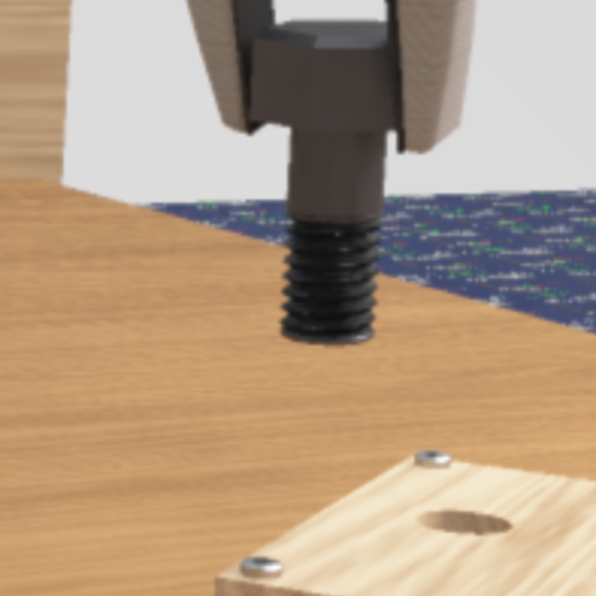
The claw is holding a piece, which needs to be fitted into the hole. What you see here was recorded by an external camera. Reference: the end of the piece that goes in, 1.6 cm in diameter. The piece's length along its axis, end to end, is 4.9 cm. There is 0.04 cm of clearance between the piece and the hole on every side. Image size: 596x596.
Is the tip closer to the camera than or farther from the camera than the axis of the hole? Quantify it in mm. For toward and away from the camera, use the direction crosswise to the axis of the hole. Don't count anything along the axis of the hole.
closer, 16.4 mm
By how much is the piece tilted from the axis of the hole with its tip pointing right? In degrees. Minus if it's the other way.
1
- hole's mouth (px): [464, 522]
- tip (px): [326, 335]
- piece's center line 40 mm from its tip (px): [341, 87]
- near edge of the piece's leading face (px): [324, 345]
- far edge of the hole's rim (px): [463, 510]
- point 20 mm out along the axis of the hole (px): [476, 407]
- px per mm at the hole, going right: 5.9
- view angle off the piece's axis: 77°
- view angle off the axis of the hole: 76°
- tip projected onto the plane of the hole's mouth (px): [309, 533]
